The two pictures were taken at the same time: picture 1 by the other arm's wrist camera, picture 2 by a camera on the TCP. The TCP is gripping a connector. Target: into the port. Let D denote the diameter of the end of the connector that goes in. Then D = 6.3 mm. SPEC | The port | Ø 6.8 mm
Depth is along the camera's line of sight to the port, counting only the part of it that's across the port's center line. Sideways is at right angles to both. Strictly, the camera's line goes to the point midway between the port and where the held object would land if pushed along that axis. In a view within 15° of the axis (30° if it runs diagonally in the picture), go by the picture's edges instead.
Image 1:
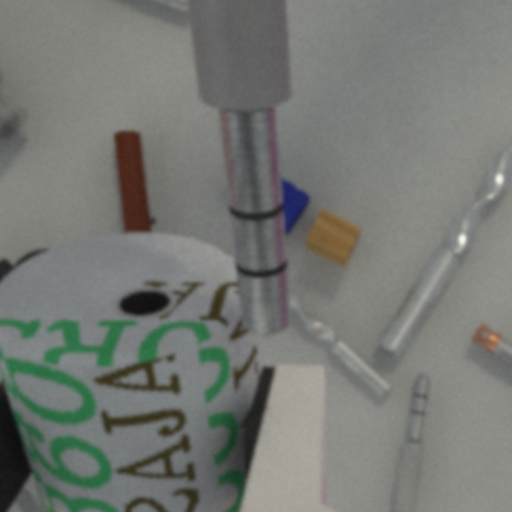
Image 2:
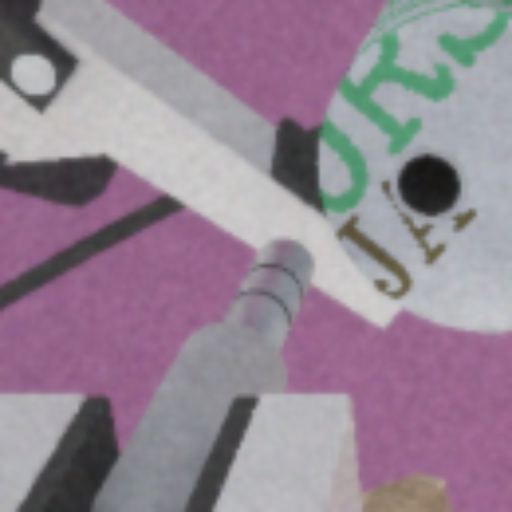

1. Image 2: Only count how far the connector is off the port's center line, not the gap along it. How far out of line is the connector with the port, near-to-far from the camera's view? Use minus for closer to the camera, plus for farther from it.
+14.8 mm
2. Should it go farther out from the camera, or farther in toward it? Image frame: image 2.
Farther in toward the camera, 14.8 mm.
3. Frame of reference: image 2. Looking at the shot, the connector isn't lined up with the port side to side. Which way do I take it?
Right
